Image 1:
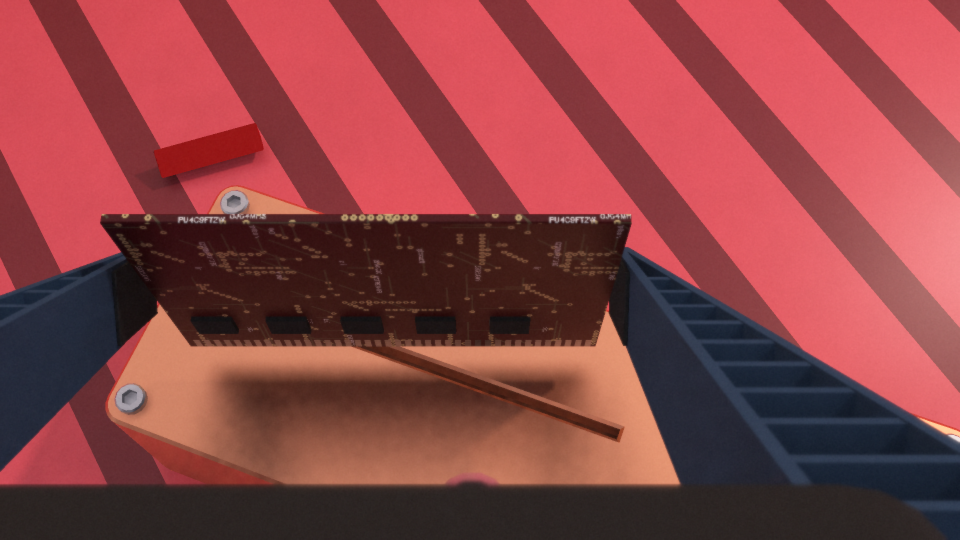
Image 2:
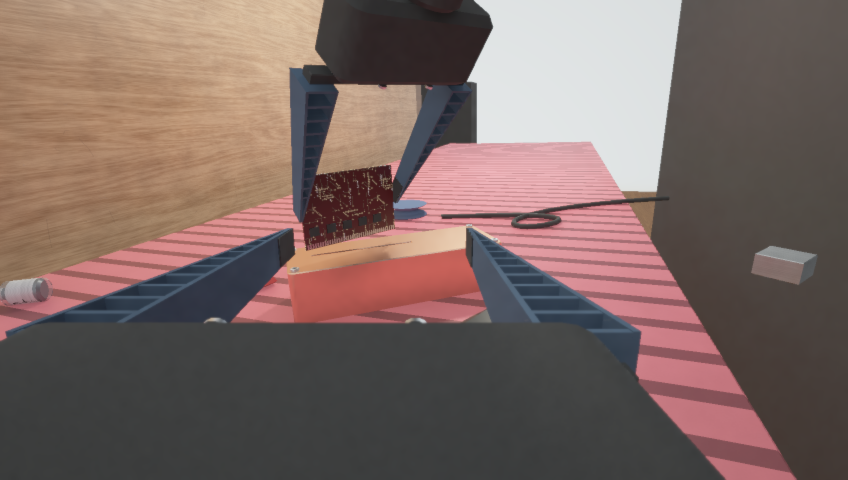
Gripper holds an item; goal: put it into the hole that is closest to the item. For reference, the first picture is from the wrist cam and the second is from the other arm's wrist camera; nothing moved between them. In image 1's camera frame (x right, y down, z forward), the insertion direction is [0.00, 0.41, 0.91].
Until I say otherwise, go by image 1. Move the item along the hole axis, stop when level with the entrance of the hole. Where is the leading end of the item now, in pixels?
x=396, y=358
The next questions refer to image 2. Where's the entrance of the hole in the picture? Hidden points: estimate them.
x=363, y=248
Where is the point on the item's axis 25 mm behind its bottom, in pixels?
x=350, y=208
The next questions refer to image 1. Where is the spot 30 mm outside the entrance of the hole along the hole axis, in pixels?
x=424, y=313
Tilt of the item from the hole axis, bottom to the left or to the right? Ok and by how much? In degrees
0°
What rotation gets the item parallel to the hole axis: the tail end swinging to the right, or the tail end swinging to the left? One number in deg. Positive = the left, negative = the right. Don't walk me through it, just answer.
0
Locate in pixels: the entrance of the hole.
x=431, y=366
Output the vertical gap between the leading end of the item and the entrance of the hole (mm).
9
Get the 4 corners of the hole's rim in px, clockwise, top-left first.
x=261, y=300, x=614, y=426, x=611, y=436, x=257, y=309
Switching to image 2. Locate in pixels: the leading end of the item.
x=353, y=239
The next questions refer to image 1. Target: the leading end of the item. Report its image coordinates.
x=393, y=343
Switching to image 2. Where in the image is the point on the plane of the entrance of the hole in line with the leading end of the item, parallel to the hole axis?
x=354, y=250
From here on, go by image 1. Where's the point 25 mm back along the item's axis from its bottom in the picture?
x=382, y=295
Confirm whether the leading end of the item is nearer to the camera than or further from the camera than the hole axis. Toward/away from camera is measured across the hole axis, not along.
Further
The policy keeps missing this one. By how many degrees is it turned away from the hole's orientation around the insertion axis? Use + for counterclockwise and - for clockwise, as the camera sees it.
20°
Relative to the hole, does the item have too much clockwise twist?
No.
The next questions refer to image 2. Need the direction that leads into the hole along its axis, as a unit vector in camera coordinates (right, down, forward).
[0.04, 0.96, 0.29]
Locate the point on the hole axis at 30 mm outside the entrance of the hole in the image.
x=360, y=212
